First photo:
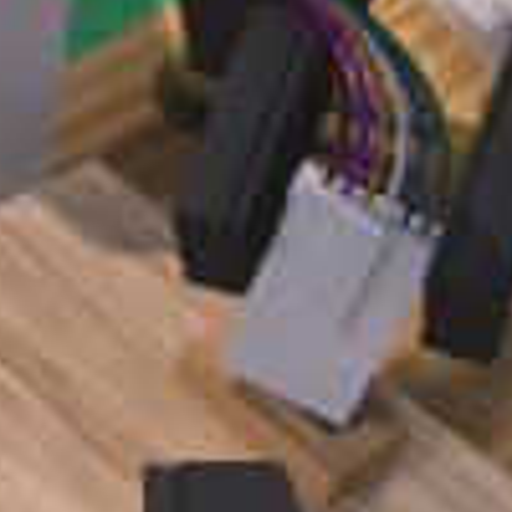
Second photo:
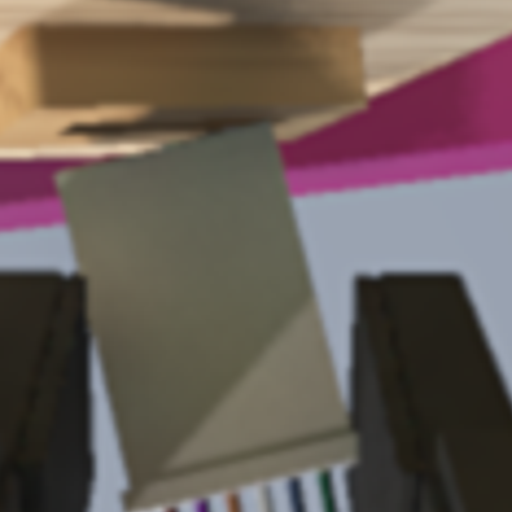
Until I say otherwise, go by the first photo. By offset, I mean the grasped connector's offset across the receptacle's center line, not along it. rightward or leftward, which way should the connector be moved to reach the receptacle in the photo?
rightward
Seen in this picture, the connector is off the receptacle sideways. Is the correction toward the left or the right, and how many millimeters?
Toward the right, 1.4 mm
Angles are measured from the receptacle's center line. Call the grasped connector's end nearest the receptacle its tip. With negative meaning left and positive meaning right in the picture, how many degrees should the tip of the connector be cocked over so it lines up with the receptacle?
9.1°
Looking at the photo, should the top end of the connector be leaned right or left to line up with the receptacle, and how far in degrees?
Left, 9.1°
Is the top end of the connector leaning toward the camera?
No
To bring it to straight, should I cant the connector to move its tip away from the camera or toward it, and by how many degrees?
Tip away from the camera, 6.4°
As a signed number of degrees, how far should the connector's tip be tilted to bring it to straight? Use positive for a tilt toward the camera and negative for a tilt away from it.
-6.4°
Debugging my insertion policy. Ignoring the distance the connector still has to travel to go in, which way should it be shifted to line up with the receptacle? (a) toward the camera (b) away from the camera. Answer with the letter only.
b
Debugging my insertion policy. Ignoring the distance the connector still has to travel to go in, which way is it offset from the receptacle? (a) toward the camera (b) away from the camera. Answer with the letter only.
a
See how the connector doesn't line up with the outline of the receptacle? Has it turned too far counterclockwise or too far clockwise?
counterclockwise
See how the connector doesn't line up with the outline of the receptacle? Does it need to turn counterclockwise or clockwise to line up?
clockwise
